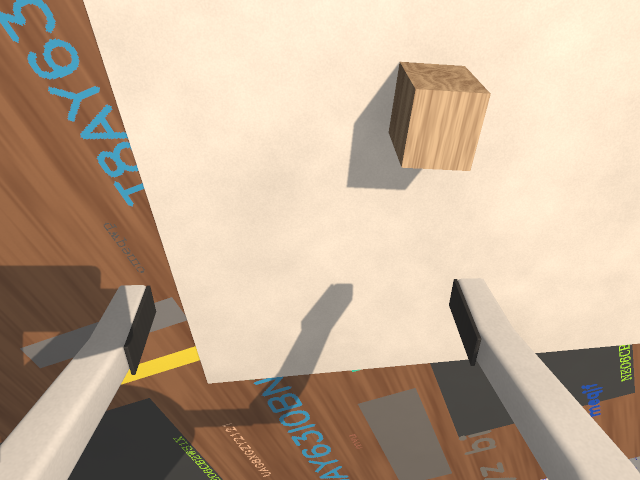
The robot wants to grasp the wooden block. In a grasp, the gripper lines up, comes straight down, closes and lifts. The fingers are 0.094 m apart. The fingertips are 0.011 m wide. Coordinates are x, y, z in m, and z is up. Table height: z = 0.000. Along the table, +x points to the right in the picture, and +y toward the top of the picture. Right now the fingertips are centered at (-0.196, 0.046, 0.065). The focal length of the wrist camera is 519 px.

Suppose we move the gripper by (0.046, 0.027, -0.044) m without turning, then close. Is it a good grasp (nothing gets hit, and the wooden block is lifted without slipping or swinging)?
Yes.

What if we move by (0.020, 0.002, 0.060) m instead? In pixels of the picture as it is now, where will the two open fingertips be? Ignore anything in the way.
(179, 472) and (606, 458)

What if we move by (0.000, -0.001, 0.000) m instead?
(154, 301) and (450, 294)

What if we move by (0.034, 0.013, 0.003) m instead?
(257, 269) and (569, 263)

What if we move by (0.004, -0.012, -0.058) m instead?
(200, 228) and (423, 225)

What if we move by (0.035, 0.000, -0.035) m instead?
(269, 234) and (519, 229)

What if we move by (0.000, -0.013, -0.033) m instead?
(179, 267) and (425, 262)

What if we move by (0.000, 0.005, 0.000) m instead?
(150, 286) and (453, 280)

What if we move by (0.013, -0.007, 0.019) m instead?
(187, 357) and (505, 349)
